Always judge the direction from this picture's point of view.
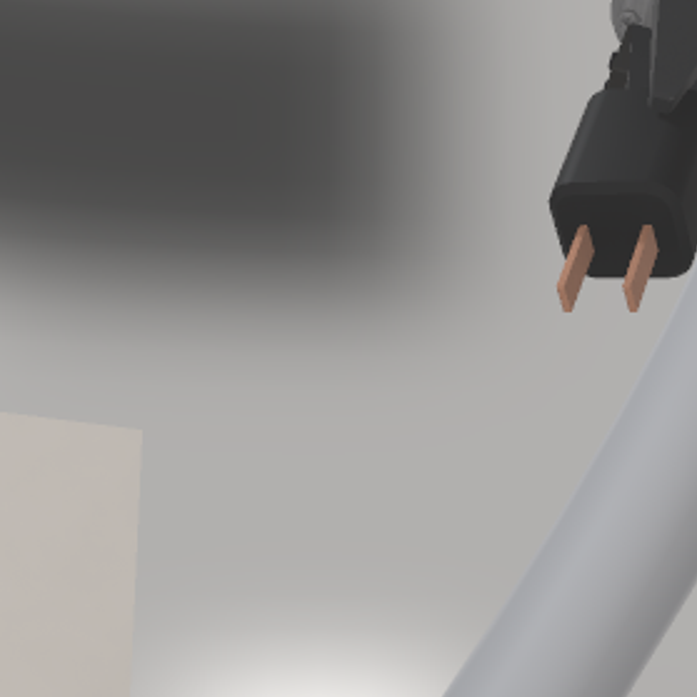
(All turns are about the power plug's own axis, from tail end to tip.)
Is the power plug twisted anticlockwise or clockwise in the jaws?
Anticlockwise
